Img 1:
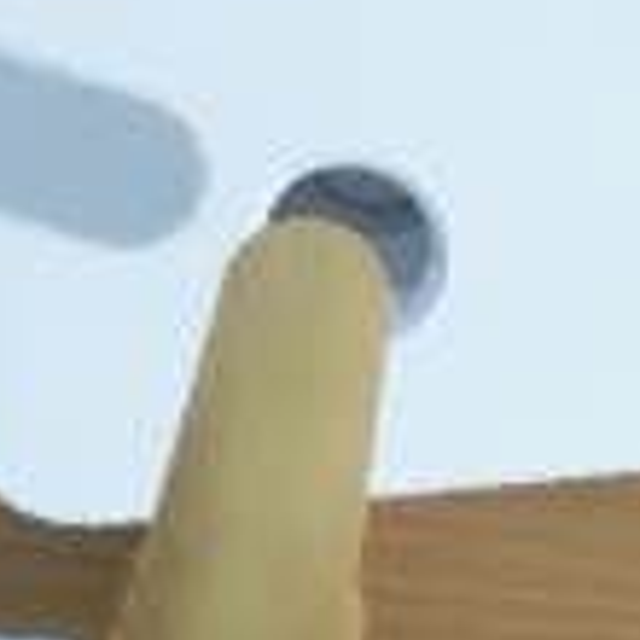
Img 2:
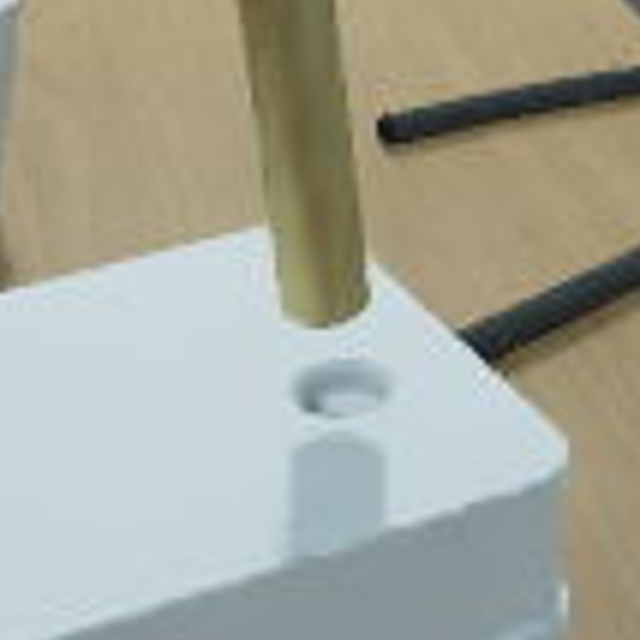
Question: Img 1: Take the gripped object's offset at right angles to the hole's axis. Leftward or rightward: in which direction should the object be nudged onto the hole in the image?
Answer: Rightward
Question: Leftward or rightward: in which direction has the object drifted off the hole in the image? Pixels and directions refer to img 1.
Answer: Leftward
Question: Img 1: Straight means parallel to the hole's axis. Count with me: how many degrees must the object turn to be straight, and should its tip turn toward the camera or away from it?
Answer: 3.6 degrees, toward the camera.
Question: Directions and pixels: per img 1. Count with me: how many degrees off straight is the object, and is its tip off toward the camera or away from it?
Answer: 3.6 degrees, away from the camera.
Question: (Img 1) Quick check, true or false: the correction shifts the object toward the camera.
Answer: False
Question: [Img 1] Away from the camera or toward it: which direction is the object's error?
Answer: Toward the camera.
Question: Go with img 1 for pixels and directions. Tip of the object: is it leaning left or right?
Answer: Left.
